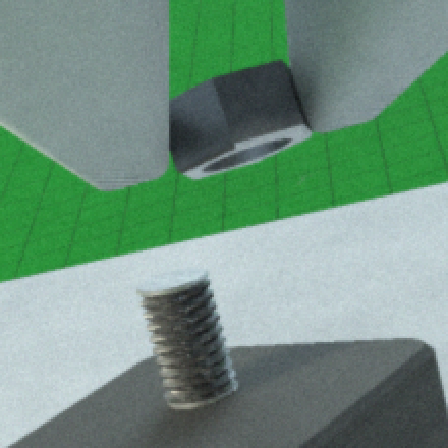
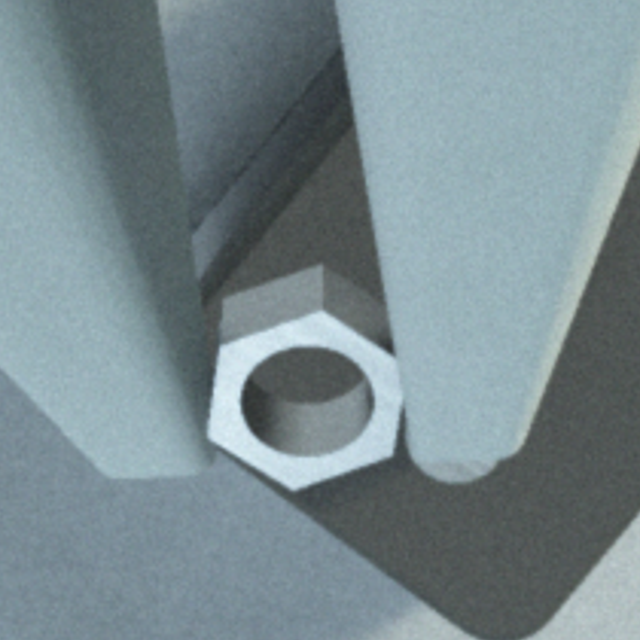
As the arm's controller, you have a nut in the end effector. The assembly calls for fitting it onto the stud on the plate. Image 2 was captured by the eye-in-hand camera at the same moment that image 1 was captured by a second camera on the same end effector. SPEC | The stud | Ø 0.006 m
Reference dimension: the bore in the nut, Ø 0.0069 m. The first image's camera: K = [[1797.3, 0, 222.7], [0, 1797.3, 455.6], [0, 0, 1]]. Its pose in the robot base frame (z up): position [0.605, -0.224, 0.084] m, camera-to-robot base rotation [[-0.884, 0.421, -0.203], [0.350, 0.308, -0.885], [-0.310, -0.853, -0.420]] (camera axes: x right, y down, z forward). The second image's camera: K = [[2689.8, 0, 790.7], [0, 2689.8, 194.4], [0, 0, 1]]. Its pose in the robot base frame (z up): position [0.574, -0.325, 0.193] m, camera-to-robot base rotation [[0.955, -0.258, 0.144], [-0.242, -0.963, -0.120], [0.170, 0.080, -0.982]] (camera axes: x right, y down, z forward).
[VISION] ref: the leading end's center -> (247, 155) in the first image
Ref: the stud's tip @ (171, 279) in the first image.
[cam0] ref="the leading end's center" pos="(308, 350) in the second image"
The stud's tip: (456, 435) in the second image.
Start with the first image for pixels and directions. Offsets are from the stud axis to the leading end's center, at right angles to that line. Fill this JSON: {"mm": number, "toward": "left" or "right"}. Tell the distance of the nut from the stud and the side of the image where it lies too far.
{"mm": 7.7, "toward": "right"}
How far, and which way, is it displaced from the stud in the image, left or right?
7.7 mm right
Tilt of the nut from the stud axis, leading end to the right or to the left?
right
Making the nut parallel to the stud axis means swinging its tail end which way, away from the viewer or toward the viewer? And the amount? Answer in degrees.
toward, 18 deg
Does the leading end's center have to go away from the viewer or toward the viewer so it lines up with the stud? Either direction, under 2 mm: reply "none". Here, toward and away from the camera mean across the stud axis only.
away
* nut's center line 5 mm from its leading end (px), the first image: (224, 89)
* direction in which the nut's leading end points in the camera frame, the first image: [0.32, 0.95, 0.02]
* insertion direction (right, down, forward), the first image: [0.24, 0.91, 0.33]
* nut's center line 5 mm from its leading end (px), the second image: (307, 401)
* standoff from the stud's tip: 0.91 cm
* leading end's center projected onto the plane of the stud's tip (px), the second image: (322, 312)
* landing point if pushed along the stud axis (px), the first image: (276, 274)
